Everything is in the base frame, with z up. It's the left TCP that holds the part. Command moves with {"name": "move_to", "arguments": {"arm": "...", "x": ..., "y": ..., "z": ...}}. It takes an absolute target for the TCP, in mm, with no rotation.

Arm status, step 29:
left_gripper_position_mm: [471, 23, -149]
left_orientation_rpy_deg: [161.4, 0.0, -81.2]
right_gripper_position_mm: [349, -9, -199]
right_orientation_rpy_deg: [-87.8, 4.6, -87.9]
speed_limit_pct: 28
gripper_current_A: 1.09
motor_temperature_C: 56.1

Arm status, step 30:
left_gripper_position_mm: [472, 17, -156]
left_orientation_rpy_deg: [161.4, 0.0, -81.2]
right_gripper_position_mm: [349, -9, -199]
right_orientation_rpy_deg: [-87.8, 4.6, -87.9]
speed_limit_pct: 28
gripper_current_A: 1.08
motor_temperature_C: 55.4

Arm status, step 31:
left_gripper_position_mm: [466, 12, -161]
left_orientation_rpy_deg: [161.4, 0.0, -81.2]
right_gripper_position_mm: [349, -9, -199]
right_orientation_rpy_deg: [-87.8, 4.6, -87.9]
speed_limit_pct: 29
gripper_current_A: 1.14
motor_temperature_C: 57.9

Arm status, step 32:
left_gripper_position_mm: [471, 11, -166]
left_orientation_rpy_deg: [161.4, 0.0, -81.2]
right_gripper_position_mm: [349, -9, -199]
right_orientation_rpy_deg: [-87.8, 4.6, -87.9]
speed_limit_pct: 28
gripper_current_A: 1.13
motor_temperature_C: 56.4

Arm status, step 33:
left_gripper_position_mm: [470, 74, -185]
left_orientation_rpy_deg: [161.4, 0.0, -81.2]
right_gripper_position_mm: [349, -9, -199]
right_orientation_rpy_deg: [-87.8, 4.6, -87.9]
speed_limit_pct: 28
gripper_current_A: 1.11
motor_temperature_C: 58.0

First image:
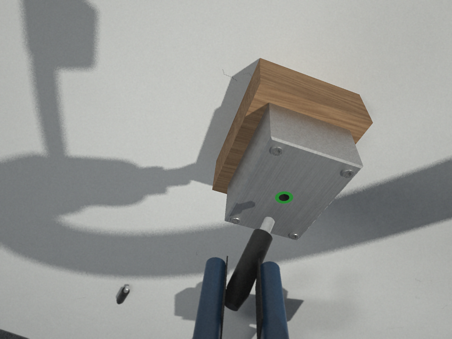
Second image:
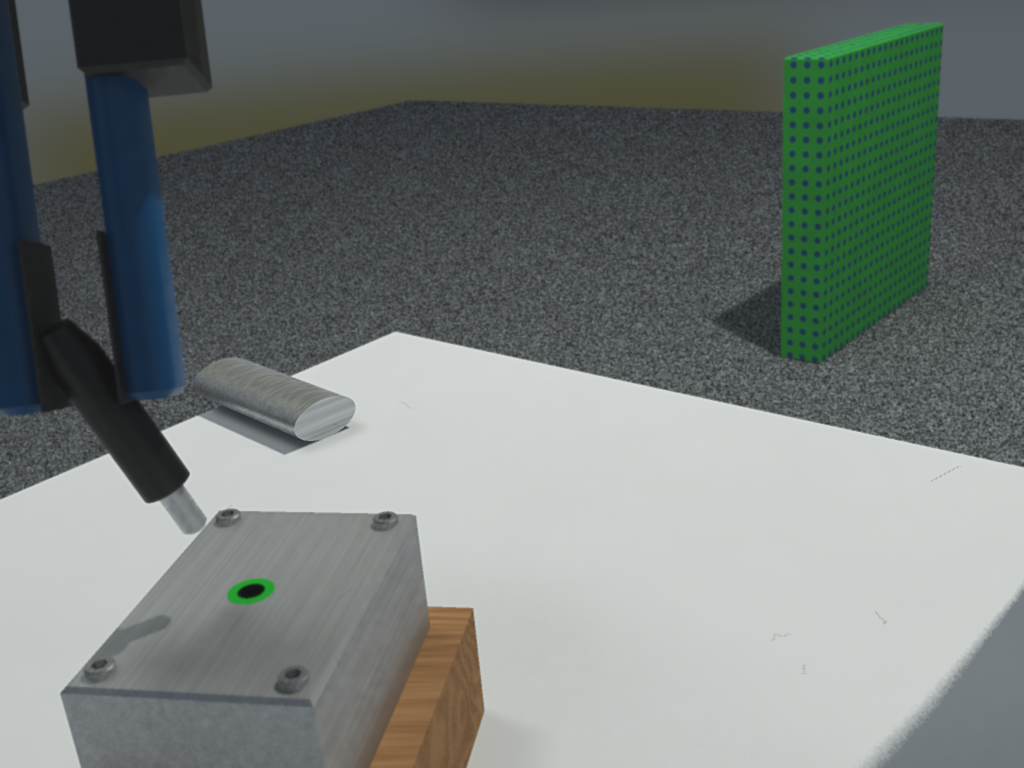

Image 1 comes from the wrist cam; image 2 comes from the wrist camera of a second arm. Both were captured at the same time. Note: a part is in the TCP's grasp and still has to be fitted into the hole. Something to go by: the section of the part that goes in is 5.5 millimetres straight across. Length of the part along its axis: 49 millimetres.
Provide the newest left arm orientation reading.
[161.4, 0.0, -81.2]
